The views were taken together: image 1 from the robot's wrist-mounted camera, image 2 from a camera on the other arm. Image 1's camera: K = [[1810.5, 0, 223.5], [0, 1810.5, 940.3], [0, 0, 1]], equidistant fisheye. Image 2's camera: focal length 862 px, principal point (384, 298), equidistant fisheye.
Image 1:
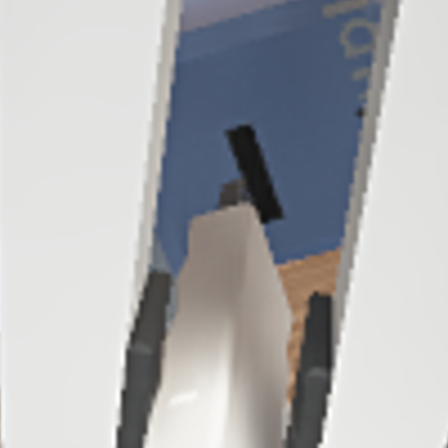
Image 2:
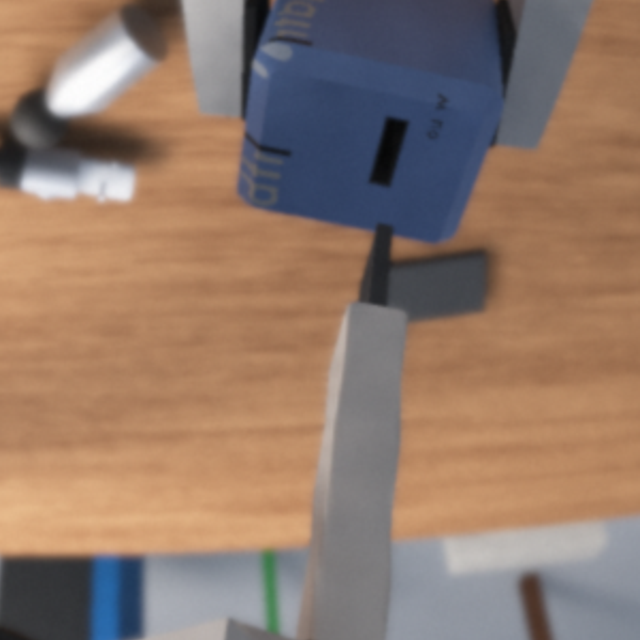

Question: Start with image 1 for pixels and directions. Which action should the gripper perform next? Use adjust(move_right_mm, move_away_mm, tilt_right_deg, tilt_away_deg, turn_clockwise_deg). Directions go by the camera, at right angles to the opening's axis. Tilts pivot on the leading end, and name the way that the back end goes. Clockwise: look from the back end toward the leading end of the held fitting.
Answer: adjust(-0.1, 0.2, 0, 0, 0)
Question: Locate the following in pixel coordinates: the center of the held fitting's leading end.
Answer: (248, 226)
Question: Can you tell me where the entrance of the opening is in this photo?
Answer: (255, 174)
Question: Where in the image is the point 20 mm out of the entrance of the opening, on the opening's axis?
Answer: (245, 241)
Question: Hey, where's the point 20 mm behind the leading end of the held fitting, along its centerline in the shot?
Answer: (236, 307)
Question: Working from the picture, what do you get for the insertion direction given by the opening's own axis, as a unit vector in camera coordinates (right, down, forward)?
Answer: [0.06, -0.66, 0.75]
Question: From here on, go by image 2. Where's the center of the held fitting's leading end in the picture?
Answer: (376, 254)
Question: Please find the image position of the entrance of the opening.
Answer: (388, 152)
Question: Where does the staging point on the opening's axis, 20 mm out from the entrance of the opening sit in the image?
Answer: (375, 277)
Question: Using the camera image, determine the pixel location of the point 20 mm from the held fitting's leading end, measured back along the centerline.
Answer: (359, 417)
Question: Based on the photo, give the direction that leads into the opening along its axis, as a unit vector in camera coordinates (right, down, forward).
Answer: [0.06, -0.74, 0.67]
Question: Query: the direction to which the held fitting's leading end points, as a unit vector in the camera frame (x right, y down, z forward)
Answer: [0.06, -0.74, 0.67]
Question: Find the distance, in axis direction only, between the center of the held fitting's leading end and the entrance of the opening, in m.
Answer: 0.0166
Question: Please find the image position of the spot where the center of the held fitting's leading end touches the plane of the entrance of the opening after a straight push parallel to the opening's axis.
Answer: (386, 153)
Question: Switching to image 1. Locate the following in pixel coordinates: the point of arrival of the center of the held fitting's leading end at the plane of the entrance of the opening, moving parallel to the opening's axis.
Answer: (256, 172)
